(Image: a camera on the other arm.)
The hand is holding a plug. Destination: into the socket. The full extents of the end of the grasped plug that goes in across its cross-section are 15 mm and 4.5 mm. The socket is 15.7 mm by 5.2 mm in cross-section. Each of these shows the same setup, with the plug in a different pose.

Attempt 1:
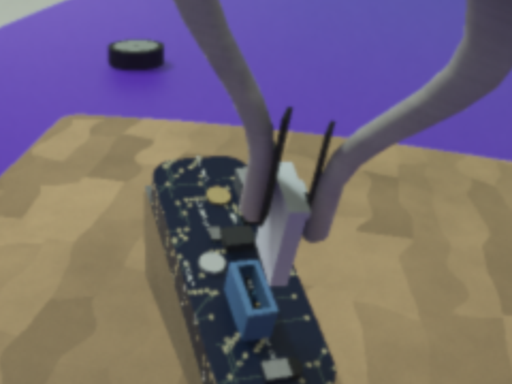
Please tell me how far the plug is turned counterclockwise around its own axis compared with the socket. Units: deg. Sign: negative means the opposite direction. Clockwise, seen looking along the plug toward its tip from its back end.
-4.5
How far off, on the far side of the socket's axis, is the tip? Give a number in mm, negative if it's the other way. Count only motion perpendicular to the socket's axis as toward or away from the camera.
-6
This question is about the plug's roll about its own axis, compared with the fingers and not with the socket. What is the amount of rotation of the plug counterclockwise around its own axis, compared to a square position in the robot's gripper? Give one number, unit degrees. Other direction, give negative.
+30.9
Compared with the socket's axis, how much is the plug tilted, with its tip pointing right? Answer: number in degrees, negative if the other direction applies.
0.0
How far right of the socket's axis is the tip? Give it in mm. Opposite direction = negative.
+3
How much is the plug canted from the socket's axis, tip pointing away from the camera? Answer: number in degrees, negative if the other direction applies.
0.0
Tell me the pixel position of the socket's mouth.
(253, 286)
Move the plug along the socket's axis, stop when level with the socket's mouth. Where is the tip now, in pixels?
(259, 304)
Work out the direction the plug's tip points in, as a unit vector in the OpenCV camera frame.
[-0.03, 0.61, 0.79]

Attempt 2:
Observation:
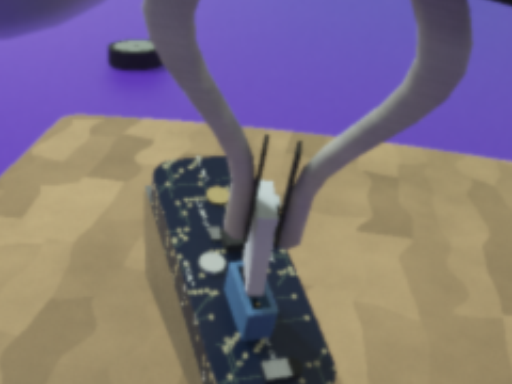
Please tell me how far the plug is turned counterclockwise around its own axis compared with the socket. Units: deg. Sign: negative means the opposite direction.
-14.8
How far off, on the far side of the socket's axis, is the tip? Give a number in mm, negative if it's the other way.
+1
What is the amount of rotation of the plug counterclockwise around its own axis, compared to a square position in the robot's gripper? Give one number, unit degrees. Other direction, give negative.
+8.9
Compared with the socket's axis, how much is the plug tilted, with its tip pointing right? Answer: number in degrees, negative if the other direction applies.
+3.4
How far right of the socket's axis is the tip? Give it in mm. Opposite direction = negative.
-1
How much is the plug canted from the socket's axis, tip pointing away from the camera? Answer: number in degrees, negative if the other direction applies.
-7.4
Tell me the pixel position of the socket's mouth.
(253, 286)
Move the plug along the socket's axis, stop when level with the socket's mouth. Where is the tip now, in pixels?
(251, 281)
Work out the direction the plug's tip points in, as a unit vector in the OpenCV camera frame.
[-0.01, 0.71, 0.70]

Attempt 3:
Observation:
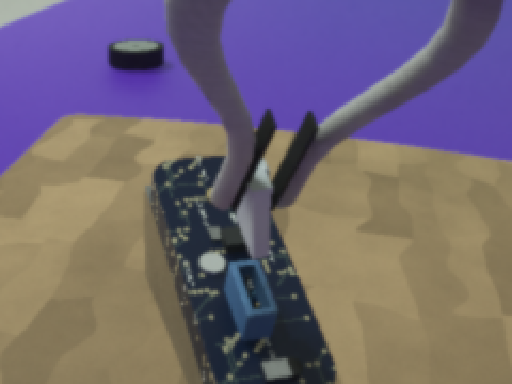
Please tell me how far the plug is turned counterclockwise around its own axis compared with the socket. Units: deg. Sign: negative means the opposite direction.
0.0
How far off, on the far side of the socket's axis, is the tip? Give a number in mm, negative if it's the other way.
+6
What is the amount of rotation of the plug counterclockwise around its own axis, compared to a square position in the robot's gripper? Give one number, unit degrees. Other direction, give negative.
-0.5
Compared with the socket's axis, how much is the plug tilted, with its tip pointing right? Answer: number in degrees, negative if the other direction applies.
+8.4
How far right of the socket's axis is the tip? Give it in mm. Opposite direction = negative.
-3
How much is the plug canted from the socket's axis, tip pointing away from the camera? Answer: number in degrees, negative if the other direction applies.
+5.1
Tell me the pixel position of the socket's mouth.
(253, 286)
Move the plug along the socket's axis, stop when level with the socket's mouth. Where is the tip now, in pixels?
(245, 267)
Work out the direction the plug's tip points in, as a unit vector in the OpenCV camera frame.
[0.13, 0.57, 0.81]
